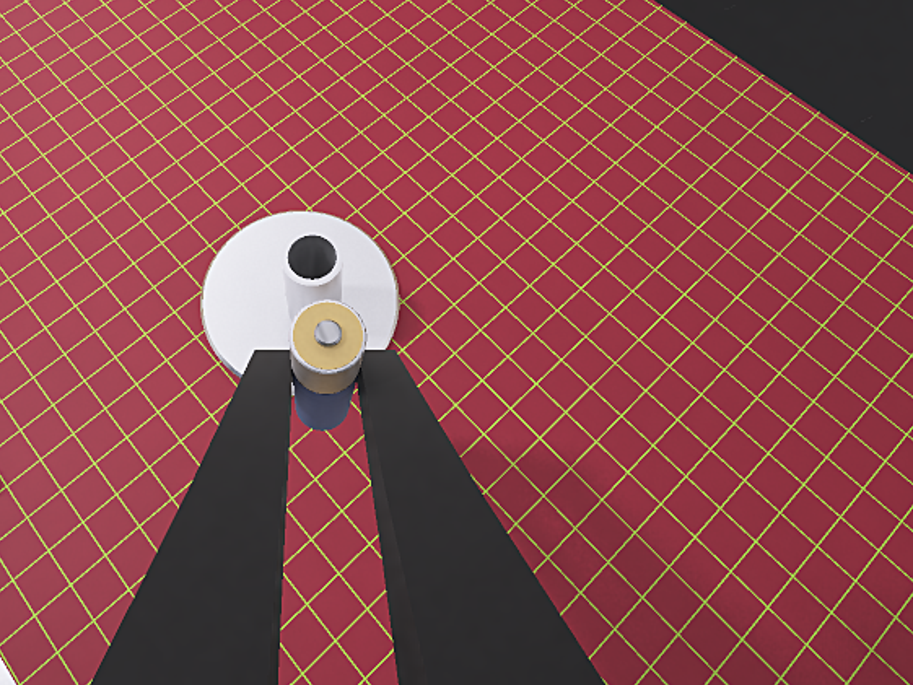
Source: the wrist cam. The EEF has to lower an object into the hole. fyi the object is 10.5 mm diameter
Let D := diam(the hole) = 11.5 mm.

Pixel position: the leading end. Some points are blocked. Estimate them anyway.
(322, 403)
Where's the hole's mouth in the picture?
(312, 257)
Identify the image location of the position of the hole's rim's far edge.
(311, 235)
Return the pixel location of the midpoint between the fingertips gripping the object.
(324, 364)
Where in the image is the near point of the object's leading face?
(323, 430)
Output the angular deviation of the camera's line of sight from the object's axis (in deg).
12
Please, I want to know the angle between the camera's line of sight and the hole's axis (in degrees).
26
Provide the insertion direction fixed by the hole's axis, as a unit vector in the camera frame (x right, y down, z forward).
[0.02, 0.41, 0.91]
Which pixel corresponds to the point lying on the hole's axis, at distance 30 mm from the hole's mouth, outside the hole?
(308, 190)
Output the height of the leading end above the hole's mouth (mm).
13
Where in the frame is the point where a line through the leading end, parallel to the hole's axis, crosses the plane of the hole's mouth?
(322, 418)
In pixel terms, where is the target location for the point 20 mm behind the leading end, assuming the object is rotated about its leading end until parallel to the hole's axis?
(321, 375)
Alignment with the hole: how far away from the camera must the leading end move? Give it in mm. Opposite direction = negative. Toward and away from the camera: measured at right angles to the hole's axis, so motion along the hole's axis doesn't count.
38
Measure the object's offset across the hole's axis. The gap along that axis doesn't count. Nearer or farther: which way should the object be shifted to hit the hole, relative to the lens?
Farther
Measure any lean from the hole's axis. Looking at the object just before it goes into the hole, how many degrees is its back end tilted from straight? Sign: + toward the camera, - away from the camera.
+2°
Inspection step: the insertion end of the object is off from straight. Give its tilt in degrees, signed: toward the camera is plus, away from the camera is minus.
-2°
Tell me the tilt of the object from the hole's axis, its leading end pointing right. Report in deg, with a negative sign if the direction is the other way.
-1
